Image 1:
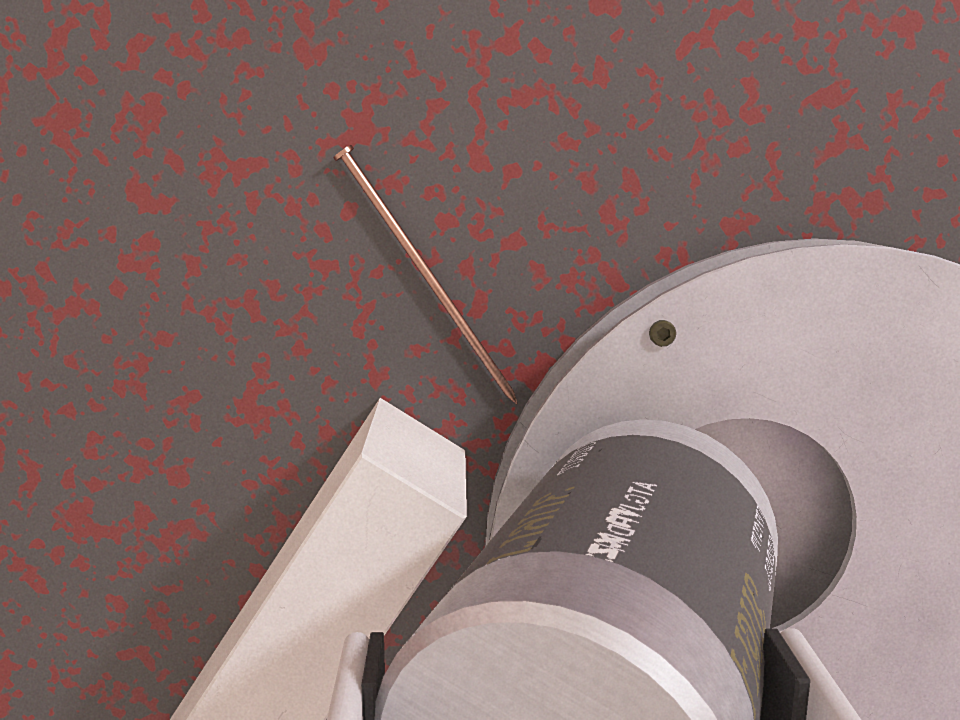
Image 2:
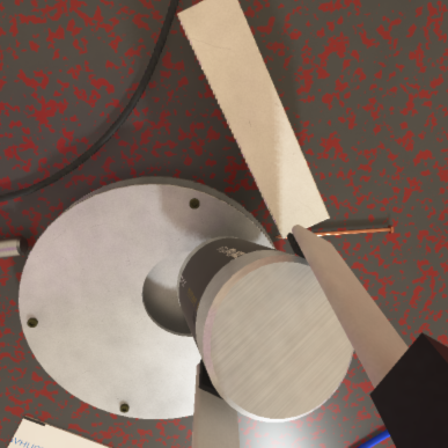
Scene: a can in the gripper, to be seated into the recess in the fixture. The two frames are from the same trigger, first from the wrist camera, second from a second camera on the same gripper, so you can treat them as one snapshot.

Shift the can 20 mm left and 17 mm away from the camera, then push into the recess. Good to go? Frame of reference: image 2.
Not yet. Tilt the can's back end 10.0° left and 19.6° away from the camera, pivoting on its leading end. Then make that move, and guide it straight in.
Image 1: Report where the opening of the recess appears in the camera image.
(737, 533)
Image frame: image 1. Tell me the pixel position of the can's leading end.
(654, 530)
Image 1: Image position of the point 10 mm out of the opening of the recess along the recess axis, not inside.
(750, 550)
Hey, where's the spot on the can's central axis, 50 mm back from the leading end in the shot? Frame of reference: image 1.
(605, 643)
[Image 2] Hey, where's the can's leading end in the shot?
(224, 284)
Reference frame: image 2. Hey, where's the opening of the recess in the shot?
(190, 295)
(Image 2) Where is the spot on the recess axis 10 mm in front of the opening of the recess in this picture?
(190, 305)
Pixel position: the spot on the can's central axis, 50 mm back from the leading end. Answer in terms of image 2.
(250, 307)
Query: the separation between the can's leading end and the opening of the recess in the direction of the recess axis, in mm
16 mm
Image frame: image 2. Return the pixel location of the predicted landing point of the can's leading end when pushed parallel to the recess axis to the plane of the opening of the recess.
(222, 269)
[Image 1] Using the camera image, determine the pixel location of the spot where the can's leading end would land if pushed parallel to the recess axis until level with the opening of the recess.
(639, 503)
